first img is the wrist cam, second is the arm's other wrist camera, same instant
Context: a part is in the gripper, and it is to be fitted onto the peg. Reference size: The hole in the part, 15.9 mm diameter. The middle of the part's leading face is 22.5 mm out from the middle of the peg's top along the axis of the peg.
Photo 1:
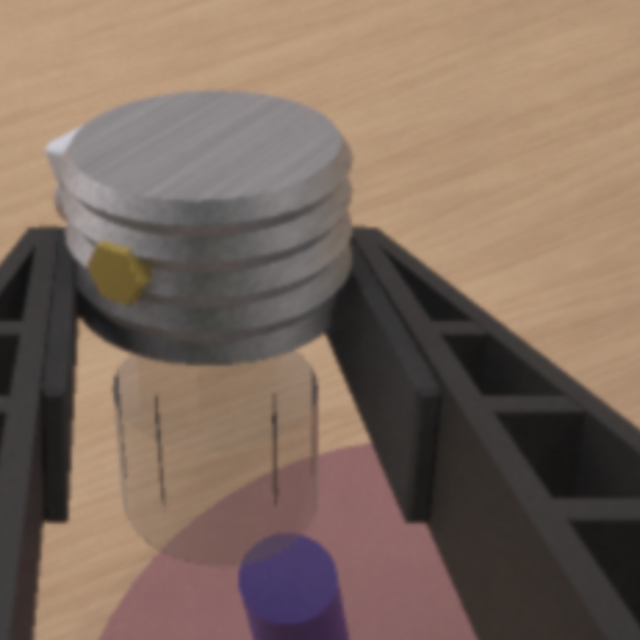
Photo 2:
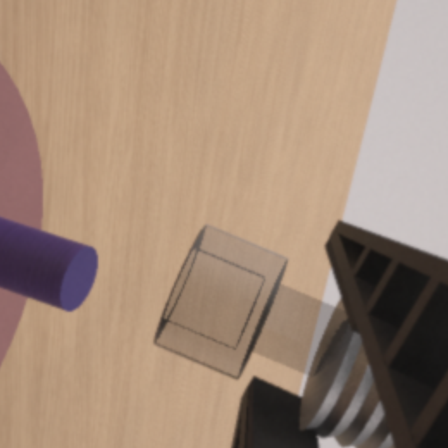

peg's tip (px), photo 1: (287, 576)
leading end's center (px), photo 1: (219, 493)
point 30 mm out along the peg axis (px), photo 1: (256, 442)
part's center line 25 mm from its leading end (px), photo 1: (212, 338)
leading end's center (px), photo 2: (180, 283)
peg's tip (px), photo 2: (80, 278)
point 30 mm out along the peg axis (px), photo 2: (209, 322)
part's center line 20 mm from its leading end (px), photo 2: (271, 321)
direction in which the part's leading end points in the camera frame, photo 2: [-0.92, -0.39, 0.01]
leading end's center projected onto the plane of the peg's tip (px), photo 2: (83, 251)
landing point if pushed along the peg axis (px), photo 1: (244, 589)
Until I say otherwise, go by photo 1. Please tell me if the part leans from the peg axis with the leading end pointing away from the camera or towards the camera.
towards
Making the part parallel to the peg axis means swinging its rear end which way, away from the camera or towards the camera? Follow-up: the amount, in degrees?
10° towards
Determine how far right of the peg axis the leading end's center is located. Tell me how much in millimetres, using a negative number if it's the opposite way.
-6.5
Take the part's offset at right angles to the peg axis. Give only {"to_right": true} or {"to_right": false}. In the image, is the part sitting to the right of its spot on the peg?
{"to_right": false}
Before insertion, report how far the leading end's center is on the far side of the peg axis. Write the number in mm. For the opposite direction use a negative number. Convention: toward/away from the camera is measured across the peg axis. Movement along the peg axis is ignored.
-0.5
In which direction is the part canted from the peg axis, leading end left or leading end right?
left
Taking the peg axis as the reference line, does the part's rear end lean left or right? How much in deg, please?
9° right
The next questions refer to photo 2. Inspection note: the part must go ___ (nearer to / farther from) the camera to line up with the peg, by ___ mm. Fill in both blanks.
Farther from, 3.3 mm
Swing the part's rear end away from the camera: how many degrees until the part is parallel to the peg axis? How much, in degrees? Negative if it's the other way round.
-13
